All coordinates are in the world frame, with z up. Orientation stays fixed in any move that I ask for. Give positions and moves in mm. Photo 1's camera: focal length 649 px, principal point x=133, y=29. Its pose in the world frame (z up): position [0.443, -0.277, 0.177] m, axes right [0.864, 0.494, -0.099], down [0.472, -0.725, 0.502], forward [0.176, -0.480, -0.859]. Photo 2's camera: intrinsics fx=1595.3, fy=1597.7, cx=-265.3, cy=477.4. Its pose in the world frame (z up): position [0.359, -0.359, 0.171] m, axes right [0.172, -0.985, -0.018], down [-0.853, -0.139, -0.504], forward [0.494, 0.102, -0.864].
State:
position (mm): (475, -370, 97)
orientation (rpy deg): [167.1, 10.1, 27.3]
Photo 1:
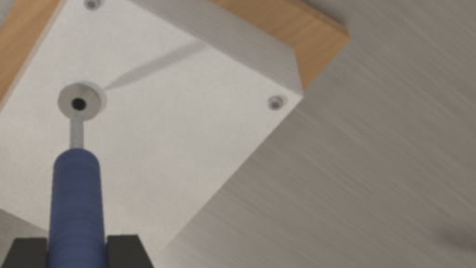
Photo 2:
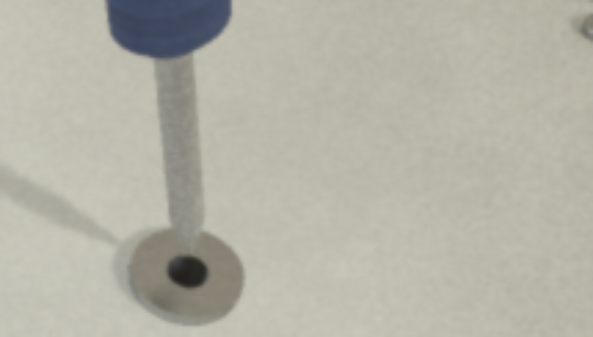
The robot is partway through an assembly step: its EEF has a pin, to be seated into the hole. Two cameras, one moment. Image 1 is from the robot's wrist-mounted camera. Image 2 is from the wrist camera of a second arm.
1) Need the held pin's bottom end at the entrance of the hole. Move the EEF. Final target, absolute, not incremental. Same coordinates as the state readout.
(475, -370, 93)
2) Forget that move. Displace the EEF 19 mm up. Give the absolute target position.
(475, -370, 116)
